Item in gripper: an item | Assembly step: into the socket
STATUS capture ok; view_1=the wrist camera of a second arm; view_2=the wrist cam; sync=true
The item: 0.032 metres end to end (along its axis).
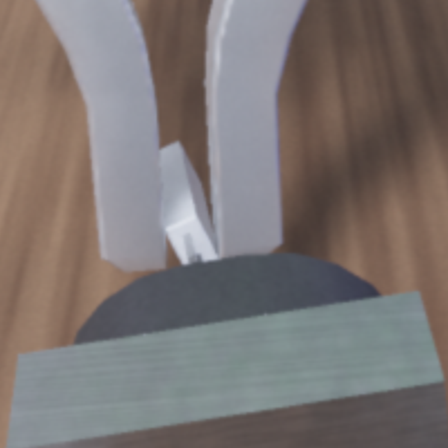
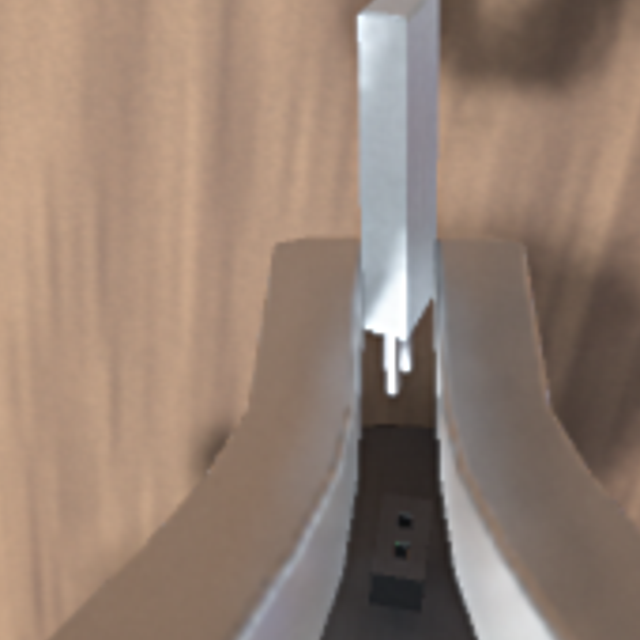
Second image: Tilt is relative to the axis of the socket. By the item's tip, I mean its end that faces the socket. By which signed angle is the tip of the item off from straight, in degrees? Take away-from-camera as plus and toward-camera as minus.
-12°
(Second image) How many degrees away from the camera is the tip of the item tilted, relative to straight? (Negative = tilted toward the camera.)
-12°
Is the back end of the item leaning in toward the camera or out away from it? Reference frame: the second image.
away
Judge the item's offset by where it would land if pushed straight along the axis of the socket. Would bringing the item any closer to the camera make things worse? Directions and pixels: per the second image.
No
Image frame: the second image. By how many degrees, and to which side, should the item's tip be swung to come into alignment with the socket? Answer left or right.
5 degrees, left
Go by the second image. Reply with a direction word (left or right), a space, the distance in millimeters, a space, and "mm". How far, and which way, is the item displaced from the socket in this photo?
left 2 mm
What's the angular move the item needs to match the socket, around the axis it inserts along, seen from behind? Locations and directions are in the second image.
15 degrees counterclockwise
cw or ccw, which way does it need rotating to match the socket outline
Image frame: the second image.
ccw
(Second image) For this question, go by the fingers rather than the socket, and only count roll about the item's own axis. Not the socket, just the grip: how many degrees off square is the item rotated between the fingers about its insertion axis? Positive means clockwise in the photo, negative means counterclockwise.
22°
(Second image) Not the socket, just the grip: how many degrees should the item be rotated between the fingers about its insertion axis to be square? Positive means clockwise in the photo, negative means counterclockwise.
-22°
